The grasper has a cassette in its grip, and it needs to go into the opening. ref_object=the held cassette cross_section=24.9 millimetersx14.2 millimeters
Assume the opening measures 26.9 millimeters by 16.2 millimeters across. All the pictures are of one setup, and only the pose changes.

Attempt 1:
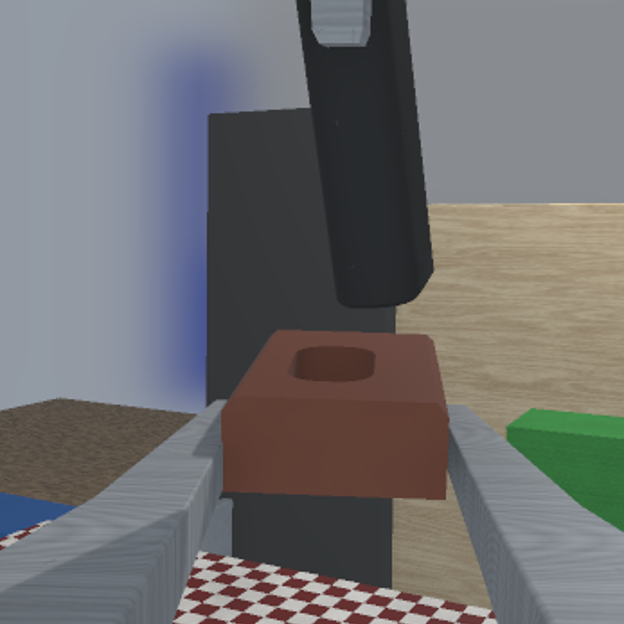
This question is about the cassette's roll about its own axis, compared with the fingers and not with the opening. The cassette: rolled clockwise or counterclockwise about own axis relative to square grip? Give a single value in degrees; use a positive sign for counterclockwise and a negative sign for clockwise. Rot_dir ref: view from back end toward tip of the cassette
-3
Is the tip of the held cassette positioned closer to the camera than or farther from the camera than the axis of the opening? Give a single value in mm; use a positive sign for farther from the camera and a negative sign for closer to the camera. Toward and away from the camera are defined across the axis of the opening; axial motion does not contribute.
-15.3
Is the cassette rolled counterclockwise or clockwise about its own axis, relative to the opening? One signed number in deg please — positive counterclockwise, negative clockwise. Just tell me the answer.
-12
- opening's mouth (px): (333, 362)

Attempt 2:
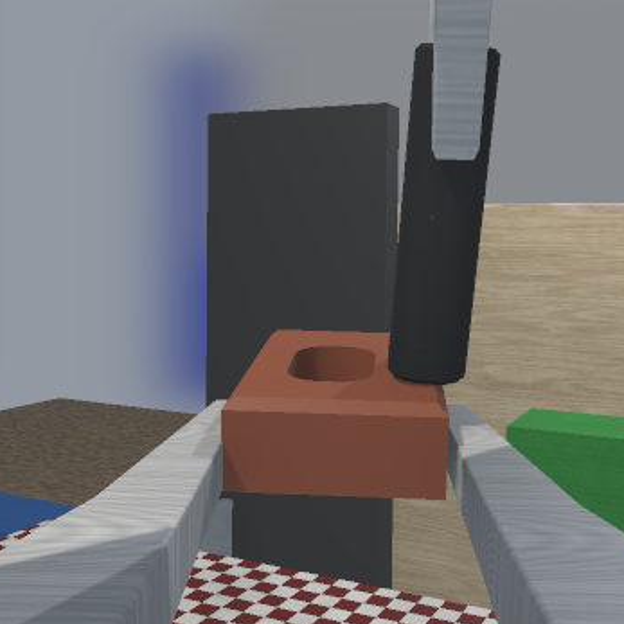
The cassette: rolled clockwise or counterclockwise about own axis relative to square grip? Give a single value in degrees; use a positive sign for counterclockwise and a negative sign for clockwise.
0
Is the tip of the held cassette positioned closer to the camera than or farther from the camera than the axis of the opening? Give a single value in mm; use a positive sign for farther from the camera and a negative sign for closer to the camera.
-2.5
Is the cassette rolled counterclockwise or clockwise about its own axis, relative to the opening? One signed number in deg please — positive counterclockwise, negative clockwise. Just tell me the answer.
-1
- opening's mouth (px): (333, 362)

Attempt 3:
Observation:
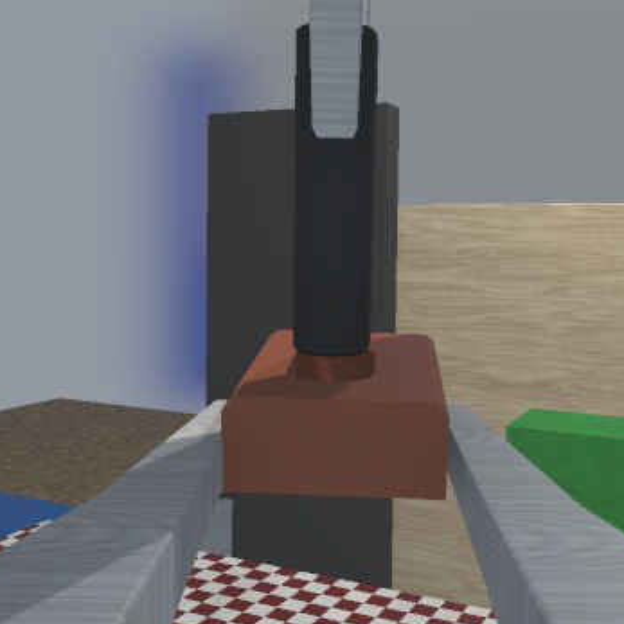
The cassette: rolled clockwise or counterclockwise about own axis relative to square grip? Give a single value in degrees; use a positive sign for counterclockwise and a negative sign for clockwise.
0
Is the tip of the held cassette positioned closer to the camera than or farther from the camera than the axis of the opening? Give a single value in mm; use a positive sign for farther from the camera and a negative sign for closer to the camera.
0.0
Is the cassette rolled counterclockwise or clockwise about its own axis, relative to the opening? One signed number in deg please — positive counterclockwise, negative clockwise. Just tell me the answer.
0
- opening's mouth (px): (333, 362)

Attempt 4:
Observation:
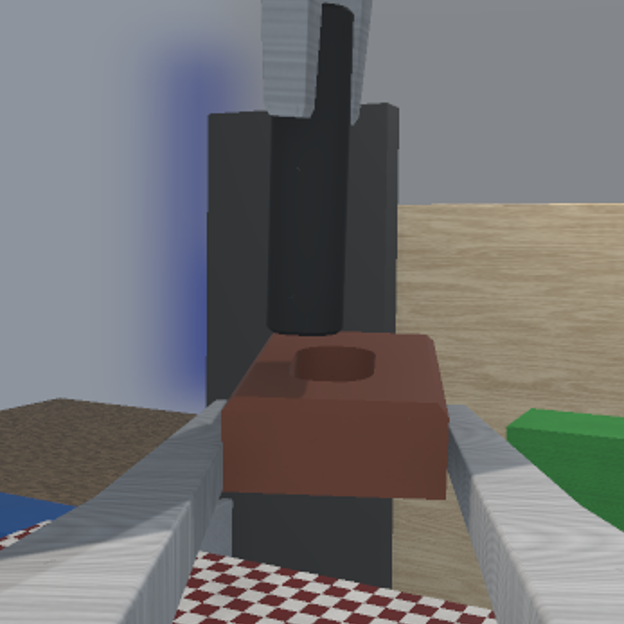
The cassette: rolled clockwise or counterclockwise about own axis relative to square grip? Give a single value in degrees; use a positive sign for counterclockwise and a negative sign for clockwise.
16
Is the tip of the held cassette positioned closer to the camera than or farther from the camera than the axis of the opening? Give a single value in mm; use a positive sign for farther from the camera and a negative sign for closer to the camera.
0.3
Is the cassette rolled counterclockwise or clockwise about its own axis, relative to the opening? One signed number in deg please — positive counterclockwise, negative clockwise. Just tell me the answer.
4
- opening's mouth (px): (333, 362)

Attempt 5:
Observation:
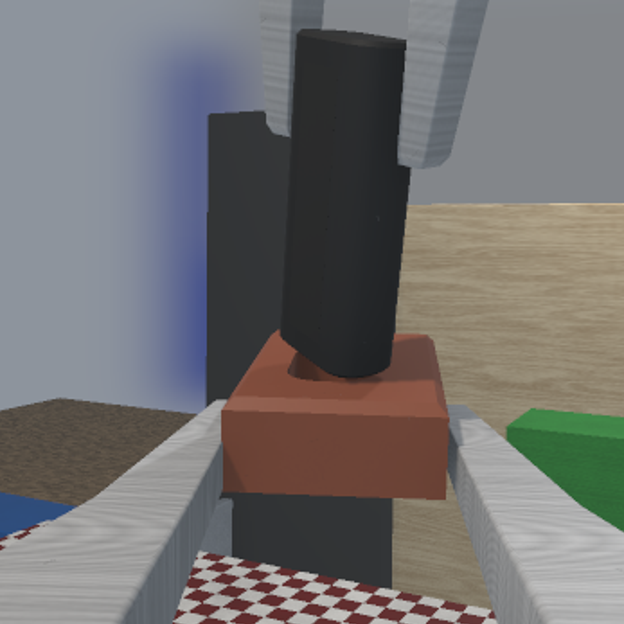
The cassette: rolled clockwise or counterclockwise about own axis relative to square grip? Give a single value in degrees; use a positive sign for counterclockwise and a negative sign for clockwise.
-15
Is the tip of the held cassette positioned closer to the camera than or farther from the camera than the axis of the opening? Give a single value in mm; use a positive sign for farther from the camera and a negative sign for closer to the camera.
-2.9
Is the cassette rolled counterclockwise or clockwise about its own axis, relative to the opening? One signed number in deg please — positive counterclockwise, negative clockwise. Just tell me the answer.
38
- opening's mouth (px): (333, 362)

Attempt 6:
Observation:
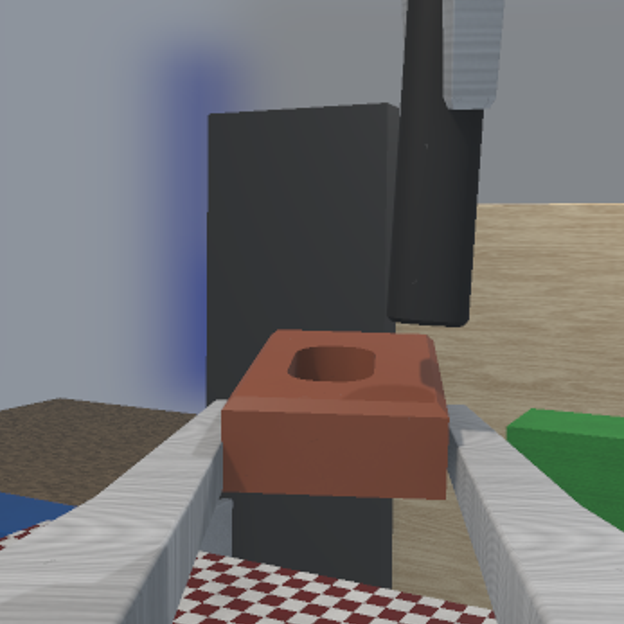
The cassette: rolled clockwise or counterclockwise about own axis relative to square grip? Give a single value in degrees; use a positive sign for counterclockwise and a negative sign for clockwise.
-16
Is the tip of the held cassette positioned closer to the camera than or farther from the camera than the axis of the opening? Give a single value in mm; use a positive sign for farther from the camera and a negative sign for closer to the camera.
-9.8
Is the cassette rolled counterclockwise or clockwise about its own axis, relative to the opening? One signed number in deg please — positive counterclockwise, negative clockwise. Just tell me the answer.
-5
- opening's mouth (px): (333, 362)

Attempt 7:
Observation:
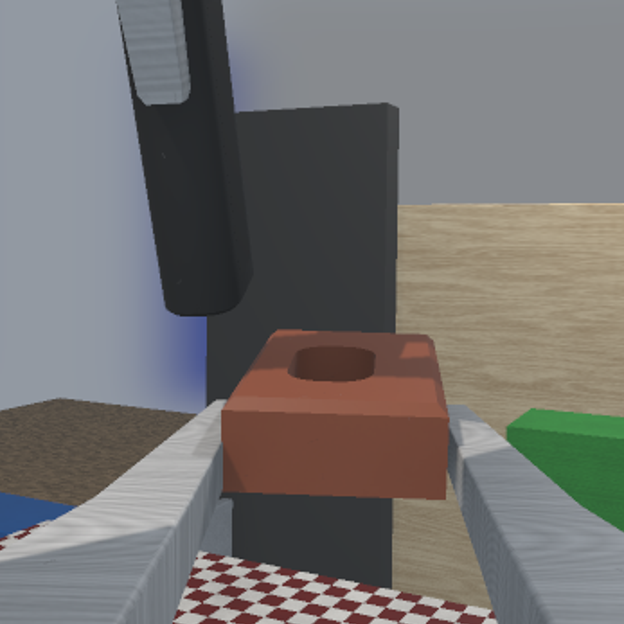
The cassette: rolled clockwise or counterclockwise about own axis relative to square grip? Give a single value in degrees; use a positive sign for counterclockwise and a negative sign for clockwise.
-1
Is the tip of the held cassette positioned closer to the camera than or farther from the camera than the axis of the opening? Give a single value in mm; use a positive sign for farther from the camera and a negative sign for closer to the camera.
3.5
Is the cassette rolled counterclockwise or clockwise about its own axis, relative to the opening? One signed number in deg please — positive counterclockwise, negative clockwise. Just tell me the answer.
-1
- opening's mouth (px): (333, 362)

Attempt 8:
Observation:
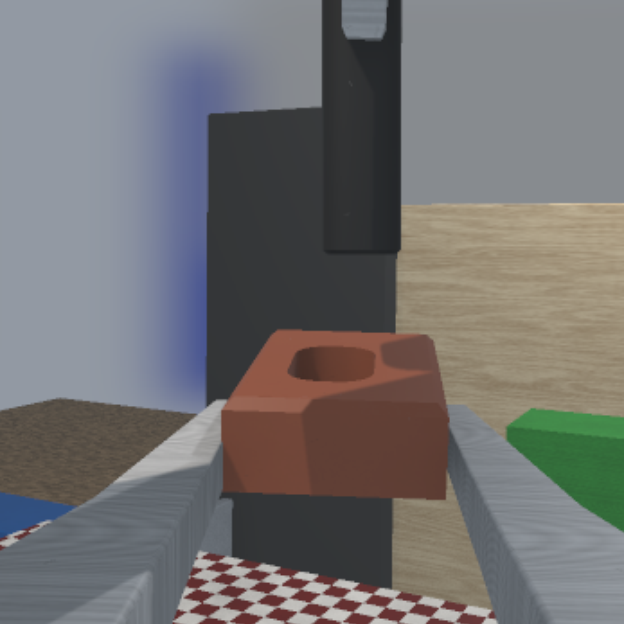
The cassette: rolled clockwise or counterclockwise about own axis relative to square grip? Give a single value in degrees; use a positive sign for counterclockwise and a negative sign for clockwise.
0
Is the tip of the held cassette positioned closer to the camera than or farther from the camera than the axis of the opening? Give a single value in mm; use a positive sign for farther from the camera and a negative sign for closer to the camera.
-0.6
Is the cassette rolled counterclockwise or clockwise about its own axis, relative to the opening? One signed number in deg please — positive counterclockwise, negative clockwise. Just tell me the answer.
0
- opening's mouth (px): (333, 362)
